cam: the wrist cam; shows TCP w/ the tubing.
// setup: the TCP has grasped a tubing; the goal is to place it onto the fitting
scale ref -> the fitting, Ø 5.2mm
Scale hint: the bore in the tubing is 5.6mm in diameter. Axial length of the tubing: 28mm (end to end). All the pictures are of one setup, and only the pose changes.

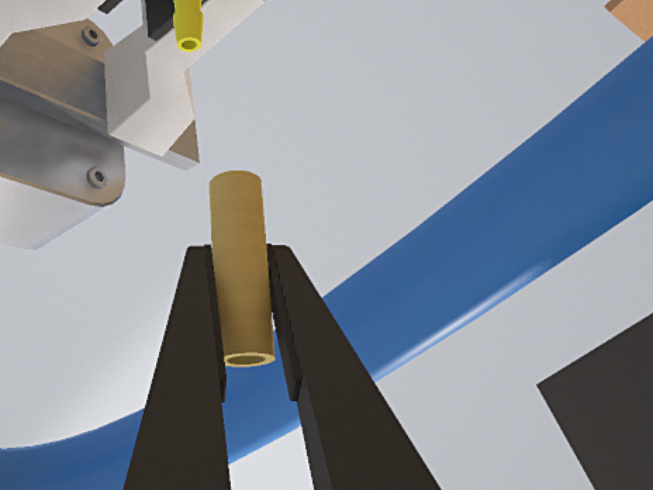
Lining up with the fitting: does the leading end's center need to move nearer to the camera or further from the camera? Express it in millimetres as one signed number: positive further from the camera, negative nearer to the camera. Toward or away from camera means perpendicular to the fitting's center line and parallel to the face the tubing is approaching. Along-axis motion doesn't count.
-3
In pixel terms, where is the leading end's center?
(235, 181)

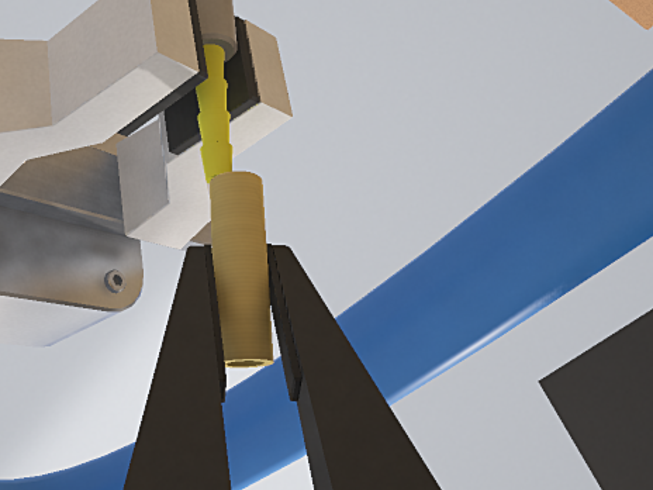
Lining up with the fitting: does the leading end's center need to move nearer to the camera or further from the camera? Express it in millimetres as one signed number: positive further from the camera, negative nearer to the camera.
0
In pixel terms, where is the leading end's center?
(235, 180)

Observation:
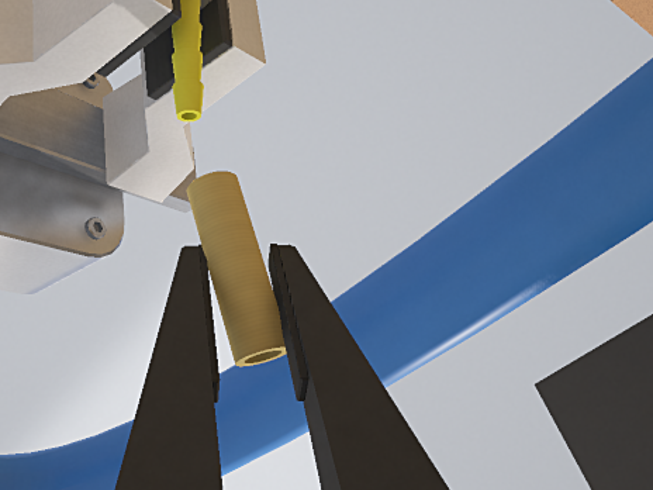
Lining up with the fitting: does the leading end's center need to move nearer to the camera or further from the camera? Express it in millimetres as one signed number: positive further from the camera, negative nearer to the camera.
0
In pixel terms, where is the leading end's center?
(211, 183)

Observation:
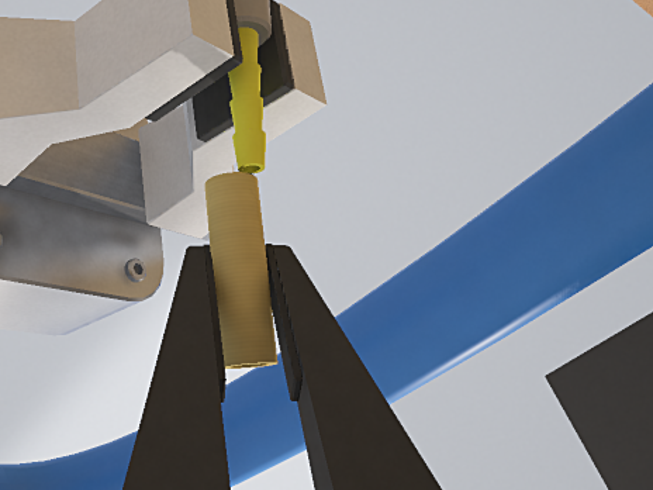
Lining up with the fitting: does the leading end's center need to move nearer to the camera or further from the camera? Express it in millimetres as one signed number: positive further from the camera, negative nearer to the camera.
-3
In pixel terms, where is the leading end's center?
(230, 180)

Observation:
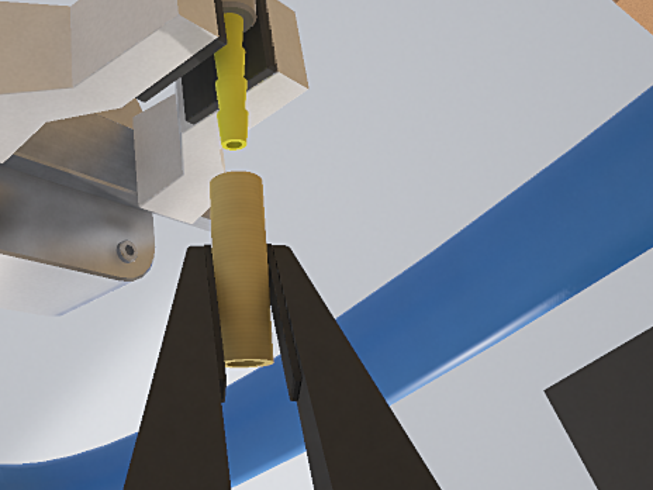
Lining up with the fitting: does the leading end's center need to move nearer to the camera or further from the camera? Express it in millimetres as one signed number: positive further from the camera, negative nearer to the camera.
0
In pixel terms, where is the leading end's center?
(235, 180)

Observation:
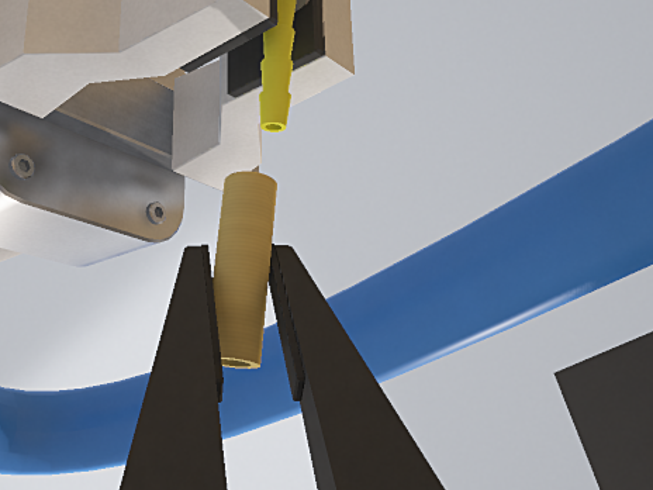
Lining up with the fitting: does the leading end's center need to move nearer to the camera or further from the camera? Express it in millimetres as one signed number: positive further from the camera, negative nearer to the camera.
0
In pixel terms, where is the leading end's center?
(250, 181)
